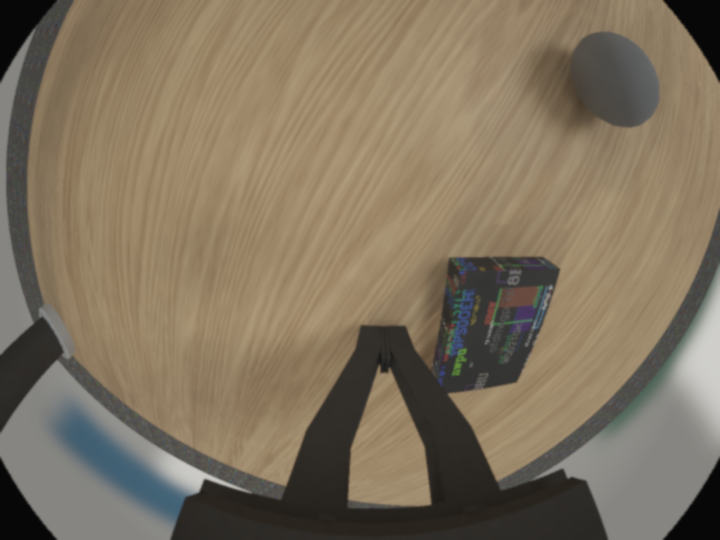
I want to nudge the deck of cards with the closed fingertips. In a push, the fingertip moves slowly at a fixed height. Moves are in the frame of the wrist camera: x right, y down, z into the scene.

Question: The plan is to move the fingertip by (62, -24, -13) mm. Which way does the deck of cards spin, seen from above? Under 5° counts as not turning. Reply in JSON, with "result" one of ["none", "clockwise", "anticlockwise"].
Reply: {"result": "clockwise"}
